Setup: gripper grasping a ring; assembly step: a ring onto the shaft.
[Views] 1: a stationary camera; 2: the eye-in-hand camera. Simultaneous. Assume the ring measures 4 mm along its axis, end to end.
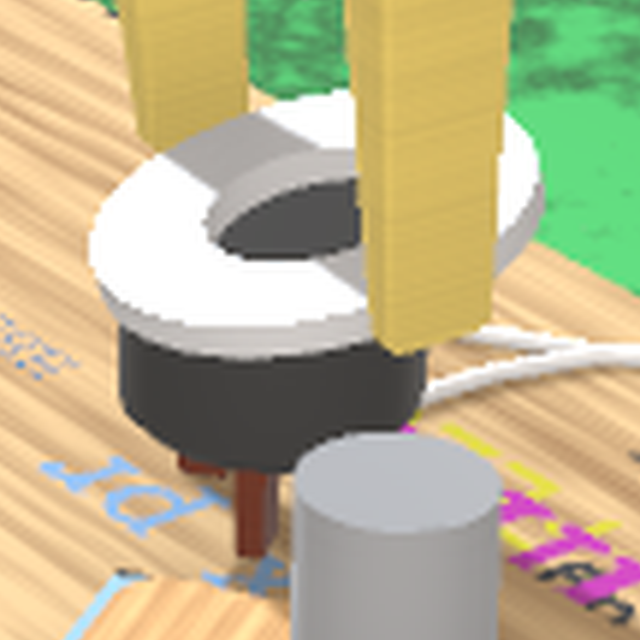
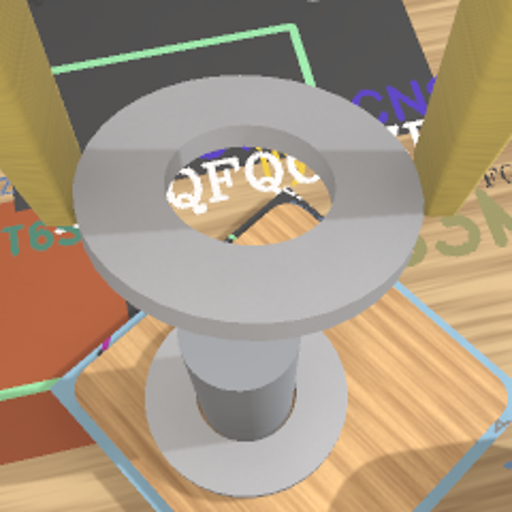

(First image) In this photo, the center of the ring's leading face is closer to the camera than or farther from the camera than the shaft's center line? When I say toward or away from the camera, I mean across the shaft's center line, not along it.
closer

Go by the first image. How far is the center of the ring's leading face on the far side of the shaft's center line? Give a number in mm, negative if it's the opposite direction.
-1.9

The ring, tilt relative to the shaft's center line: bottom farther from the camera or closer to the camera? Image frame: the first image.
farther

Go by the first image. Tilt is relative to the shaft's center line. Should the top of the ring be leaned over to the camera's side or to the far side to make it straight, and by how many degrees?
To the far side, 3.2 degrees.

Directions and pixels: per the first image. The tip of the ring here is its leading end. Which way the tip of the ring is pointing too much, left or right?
It points too much to the right.

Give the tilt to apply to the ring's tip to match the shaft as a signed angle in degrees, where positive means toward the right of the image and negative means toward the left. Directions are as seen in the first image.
-13.8°
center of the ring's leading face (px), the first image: (320, 236)
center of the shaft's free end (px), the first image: (397, 481)
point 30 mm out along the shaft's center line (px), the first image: (404, 237)
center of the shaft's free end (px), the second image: (239, 331)
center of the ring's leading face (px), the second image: (249, 202)
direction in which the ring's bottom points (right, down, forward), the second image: [-0.05, 0.58, 0.82]
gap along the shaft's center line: 30.6 mm
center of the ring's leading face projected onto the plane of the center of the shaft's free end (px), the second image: (253, 287)
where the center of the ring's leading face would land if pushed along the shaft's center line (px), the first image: (315, 486)

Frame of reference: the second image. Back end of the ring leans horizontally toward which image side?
Right

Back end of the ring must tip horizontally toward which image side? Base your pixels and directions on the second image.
Left
